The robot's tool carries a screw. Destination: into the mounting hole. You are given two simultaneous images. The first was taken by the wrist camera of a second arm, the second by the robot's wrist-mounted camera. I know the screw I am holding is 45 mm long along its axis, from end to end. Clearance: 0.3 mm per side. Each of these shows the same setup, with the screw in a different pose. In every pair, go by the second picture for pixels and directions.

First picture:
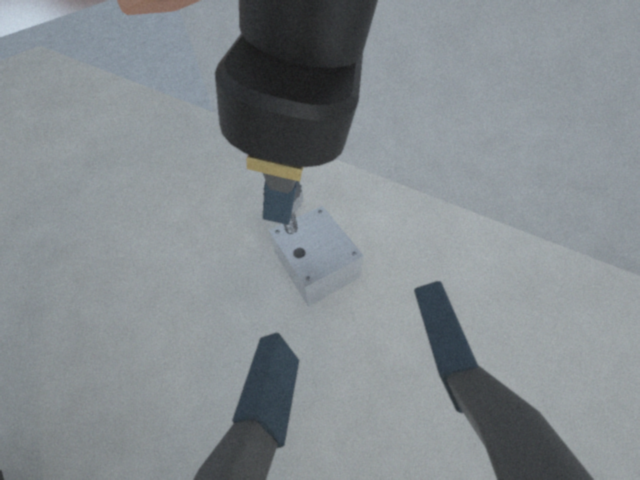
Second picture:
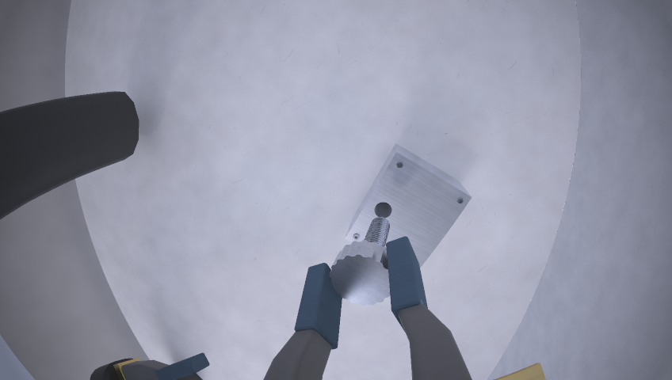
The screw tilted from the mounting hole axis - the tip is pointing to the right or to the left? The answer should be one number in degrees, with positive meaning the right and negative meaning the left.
6
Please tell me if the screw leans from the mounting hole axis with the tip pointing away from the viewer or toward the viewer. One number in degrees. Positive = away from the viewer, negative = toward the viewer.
-3
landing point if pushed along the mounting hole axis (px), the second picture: (382, 204)
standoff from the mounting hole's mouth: 29 mm

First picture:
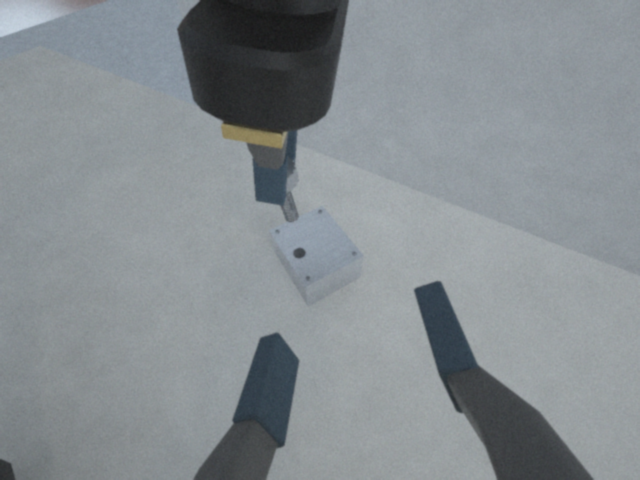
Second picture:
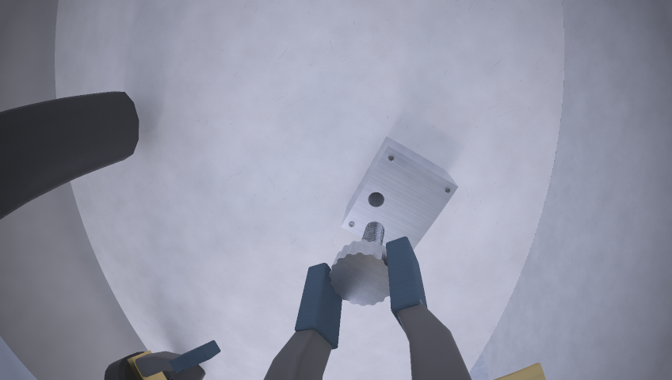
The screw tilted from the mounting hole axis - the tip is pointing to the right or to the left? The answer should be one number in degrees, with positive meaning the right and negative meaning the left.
5
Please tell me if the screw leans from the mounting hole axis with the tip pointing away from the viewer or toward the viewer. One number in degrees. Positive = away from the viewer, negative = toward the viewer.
5
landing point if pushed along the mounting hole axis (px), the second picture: (376, 197)
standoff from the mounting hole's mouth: 43 mm

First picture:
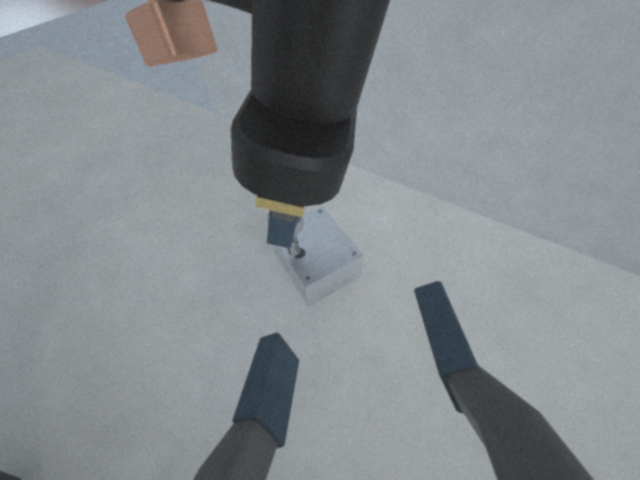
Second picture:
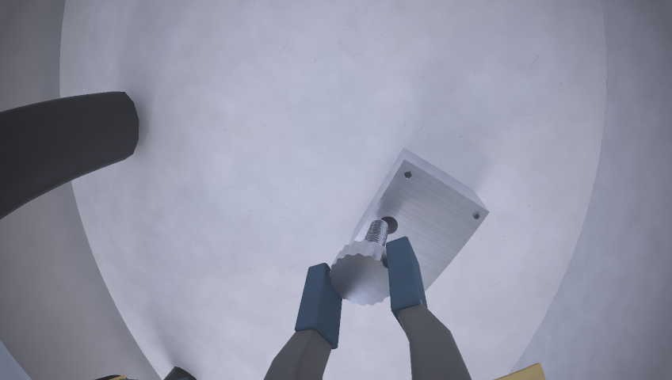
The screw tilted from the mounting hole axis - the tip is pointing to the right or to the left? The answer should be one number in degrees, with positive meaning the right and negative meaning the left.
4
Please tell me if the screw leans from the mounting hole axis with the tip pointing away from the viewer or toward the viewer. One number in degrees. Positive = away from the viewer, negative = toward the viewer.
0
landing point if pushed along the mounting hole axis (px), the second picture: (380, 221)
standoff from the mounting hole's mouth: 7 mm

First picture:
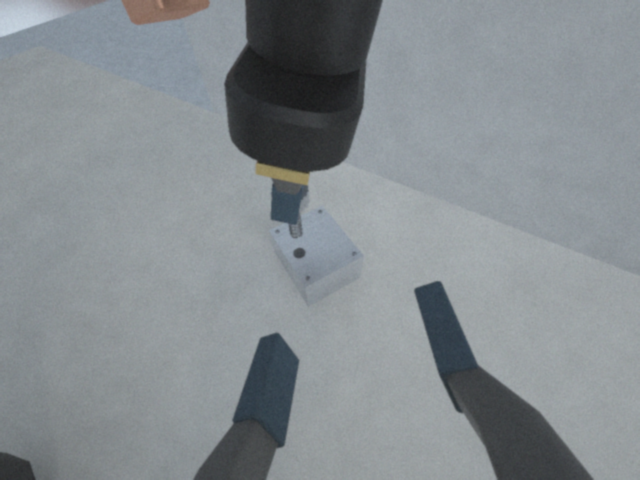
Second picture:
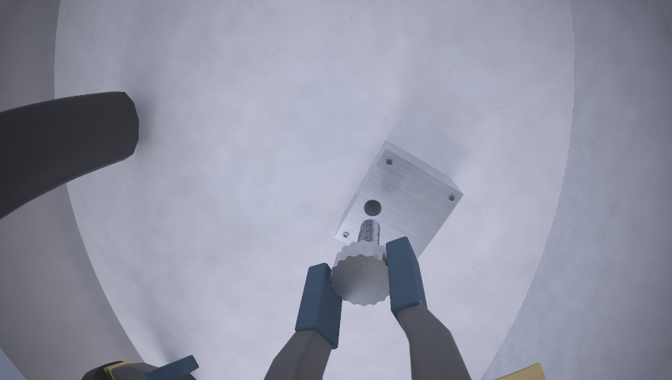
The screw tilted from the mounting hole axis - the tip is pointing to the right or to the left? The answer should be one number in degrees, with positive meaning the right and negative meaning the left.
0
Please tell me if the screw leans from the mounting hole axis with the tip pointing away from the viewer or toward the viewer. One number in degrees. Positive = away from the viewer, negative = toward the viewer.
0
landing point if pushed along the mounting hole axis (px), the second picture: (372, 208)
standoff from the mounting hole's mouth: 25 mm
